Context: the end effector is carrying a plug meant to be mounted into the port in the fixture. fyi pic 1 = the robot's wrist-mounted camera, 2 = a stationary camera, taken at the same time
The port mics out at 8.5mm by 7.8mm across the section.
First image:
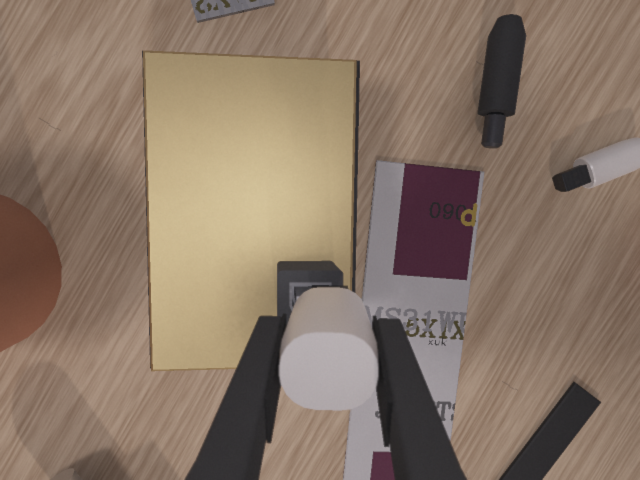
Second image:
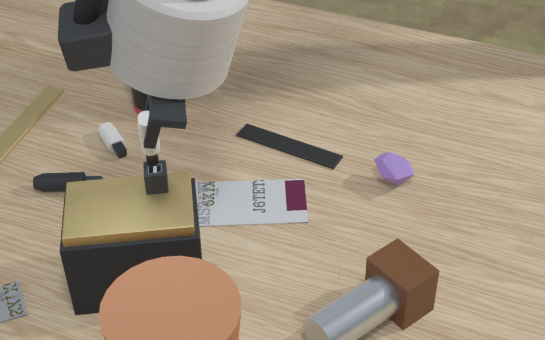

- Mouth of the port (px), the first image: (310, 301)
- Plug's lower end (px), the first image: (329, 301)
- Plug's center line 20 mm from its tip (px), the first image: (329, 328)
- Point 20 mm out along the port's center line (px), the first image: (319, 328)
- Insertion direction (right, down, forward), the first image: [-0.10, -0.09, 0.99]
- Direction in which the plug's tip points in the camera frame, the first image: [0.04, -0.09, 1.00]
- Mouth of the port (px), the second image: (154, 168)
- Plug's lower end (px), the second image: (152, 160)
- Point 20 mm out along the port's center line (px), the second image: (151, 144)
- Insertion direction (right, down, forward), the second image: [0.02, 0.76, 0.65]
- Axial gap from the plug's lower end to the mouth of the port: 3.1 mm
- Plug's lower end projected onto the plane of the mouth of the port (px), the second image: (153, 164)
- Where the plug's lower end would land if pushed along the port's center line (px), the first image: (327, 298)
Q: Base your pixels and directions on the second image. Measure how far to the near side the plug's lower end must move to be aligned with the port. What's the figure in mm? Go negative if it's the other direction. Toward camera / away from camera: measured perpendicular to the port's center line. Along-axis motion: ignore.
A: 4.0
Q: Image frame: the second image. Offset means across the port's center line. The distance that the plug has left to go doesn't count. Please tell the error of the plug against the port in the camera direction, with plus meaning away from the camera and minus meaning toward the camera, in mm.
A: +4.0 mm
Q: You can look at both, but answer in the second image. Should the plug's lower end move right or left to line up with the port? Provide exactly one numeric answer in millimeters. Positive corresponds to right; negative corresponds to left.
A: 0.5
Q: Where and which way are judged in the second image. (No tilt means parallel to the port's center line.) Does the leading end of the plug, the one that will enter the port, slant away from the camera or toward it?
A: away
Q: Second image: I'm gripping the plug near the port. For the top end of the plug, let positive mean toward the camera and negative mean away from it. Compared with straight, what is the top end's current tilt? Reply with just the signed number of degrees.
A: 8
